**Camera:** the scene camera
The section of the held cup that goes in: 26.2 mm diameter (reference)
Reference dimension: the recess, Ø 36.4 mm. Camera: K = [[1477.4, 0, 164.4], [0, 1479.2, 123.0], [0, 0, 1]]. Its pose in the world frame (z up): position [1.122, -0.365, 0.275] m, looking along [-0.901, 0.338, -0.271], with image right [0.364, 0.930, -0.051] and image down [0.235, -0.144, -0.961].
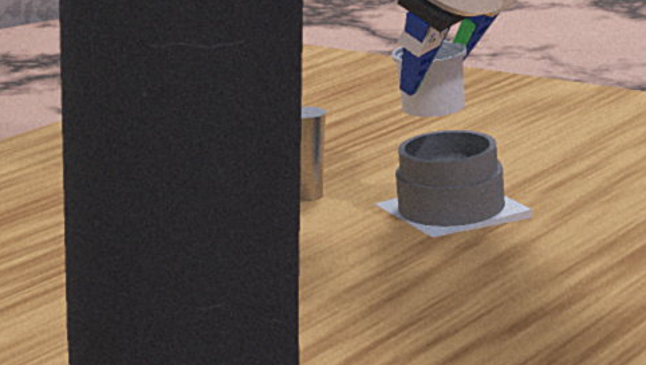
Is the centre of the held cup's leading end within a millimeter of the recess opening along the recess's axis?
No
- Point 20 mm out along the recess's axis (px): [443, 101]
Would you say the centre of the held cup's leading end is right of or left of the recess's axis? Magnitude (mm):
Left, 4.6 mm
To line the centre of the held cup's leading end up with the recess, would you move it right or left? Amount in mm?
Right, 4.6 mm
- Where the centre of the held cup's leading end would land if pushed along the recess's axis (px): [436, 146]
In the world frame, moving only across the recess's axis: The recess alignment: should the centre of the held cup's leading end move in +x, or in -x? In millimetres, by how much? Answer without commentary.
+x, 2.8 mm
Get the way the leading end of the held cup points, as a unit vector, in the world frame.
[0.00, 0.08, -1.00]
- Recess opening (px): [447, 145]
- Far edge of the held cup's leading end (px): [432, 98]
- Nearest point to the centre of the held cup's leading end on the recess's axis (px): [444, 106]
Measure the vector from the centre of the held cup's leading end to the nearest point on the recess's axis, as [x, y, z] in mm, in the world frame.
[2.8, 3.7, 0.3]
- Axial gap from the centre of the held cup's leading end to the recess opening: 17.7 mm
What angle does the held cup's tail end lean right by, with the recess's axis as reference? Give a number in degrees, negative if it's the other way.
0
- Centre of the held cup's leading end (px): [433, 107]
